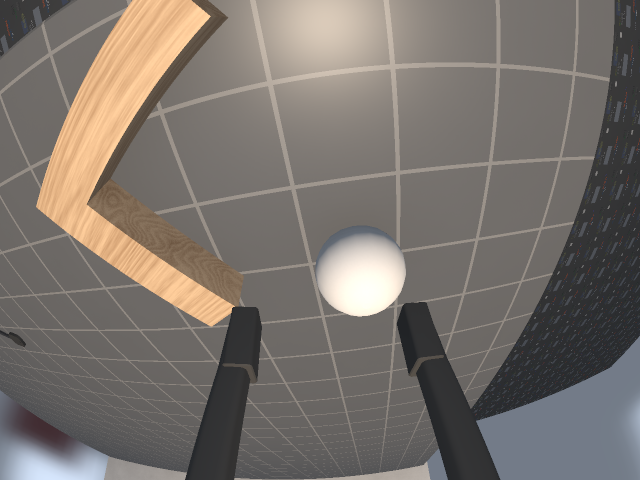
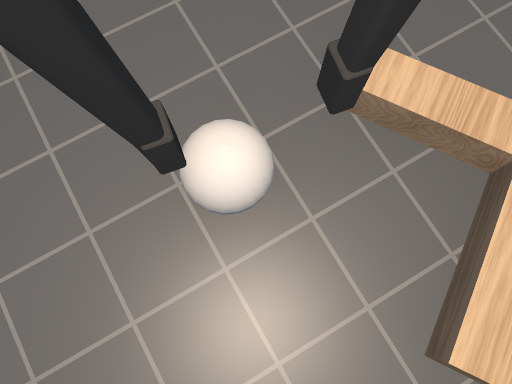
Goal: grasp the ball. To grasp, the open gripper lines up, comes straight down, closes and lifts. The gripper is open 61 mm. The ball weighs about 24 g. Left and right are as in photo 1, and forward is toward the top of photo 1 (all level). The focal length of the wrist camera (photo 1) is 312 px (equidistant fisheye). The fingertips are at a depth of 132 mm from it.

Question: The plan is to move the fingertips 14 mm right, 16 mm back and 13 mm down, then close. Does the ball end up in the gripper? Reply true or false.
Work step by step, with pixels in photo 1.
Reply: Open fingertips: (295, 315) and (414, 310)
Their height above the table: 30 mm
Way in: clear.
The fingers overlap it by 6 mm from their tips.
They meet a corner or a slope.
That's too steep for friction to hold.
Answer: false
